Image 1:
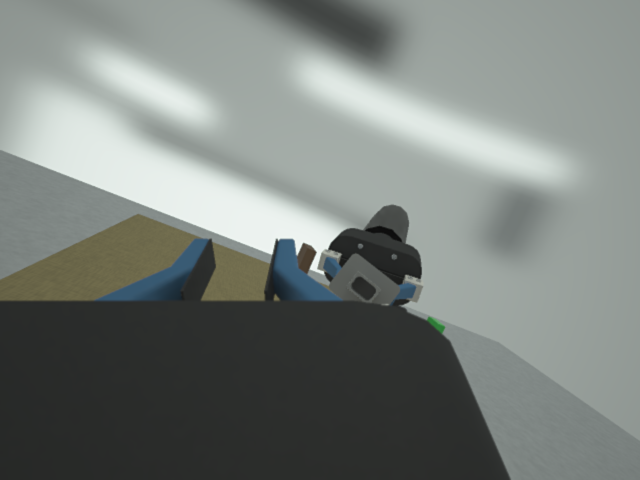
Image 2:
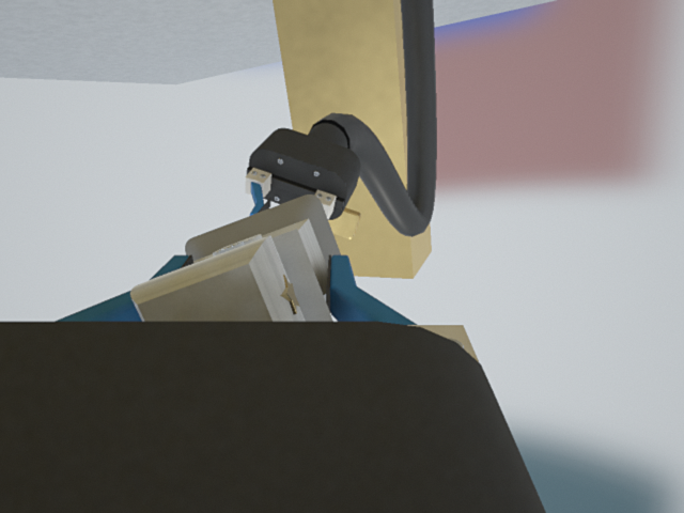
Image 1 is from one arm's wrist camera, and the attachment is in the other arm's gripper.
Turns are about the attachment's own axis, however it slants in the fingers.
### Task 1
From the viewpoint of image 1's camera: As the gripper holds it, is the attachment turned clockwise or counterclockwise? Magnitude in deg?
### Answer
clockwise, 20°

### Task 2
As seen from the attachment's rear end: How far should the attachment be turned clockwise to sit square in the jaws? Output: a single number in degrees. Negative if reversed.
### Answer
20

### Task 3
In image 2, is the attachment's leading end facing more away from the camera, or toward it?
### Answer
away
